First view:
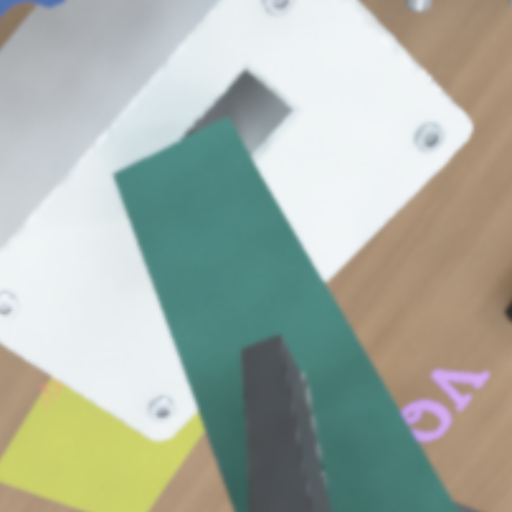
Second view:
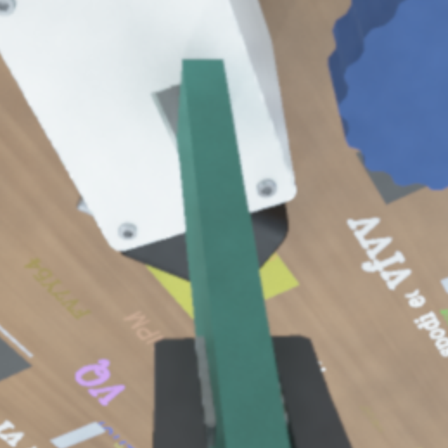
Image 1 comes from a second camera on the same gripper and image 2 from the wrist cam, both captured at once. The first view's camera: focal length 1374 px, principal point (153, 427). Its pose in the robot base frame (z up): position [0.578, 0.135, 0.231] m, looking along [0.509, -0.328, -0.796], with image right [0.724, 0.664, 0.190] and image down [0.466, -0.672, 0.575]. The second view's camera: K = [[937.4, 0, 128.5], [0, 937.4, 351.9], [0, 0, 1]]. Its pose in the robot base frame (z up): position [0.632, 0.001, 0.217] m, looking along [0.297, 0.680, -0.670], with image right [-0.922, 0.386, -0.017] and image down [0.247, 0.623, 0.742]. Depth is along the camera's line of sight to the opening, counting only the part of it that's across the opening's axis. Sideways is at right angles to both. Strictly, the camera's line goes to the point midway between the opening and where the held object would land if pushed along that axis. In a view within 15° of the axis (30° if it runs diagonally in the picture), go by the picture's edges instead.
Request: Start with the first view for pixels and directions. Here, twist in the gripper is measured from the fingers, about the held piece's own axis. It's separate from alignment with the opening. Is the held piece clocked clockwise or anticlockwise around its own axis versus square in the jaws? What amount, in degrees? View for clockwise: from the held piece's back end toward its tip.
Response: clockwise, 2 degrees
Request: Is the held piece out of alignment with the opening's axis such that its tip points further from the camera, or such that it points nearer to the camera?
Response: further
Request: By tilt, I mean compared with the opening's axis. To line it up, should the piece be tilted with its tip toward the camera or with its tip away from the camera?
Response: Tilt it 2° with its tip toward the camera.
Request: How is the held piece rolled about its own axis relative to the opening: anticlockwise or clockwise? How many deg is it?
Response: clockwise, 24 degrees
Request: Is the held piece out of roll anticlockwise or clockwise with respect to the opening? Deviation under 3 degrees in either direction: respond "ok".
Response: clockwise
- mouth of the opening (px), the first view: (222, 145)
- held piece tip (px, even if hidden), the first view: (179, 167)
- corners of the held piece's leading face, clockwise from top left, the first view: (115, 173), (225, 119), (243, 160), (135, 213)
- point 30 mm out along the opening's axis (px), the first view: (279, 247)
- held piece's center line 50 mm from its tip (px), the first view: (265, 348)
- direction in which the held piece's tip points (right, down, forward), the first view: [-0.17, -0.55, 0.82]
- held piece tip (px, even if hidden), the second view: (199, 99)
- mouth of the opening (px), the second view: (196, 127)
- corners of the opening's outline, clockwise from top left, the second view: (155, 95), (203, 78), (235, 157), (190, 172)
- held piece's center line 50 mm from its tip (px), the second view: (222, 276)
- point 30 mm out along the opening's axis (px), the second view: (201, 226)
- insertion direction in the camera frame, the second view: [0.02, -0.74, 0.67]
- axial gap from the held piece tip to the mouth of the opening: 0 mm
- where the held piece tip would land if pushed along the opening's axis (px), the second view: (199, 98)
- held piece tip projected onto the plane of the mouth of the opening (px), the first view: (179, 166)
